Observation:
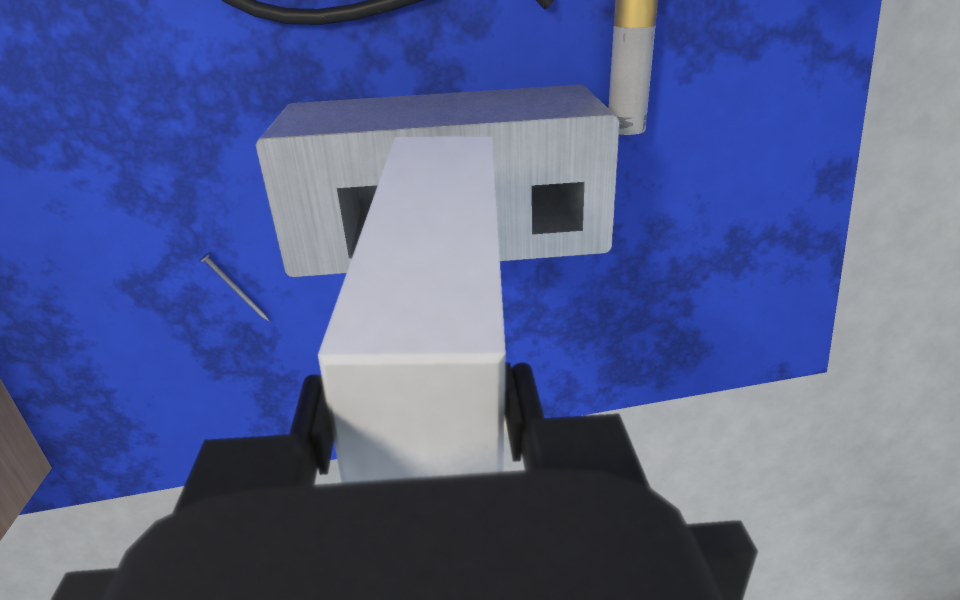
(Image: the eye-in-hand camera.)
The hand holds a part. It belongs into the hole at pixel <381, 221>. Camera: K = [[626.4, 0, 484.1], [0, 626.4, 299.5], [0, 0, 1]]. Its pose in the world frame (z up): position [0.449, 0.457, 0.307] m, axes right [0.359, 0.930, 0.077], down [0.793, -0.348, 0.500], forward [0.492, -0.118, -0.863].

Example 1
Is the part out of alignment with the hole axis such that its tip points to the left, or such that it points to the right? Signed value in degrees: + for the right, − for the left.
4
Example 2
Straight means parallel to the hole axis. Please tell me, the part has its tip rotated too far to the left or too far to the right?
Too far to the right.
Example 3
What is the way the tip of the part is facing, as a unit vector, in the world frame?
[-0.01, 0.08, -1.00]
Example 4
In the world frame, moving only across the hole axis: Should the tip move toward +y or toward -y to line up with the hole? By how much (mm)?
36.7 mm -y
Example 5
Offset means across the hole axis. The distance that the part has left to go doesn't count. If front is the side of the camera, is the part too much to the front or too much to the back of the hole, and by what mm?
Too much to the front, 34.7 mm.
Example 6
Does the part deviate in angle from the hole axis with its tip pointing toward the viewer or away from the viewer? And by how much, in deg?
3 deg toward
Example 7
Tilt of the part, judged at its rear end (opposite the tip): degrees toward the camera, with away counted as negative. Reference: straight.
-3°
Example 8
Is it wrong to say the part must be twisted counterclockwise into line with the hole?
No
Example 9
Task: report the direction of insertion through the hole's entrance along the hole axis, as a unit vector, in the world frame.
[0.00, 0.00, -1.00]
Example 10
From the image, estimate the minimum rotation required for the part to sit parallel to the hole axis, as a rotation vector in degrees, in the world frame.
[-4, -1, 0]
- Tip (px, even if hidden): [445, 181]
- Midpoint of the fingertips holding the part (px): [420, 386]
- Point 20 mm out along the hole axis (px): [377, 241]
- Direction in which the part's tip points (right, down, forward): [-0.01, -0.53, 0.85]
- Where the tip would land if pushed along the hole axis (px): [442, 146]
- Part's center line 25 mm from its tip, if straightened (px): [447, 208]
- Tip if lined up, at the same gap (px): [373, 266]
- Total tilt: 4 deg
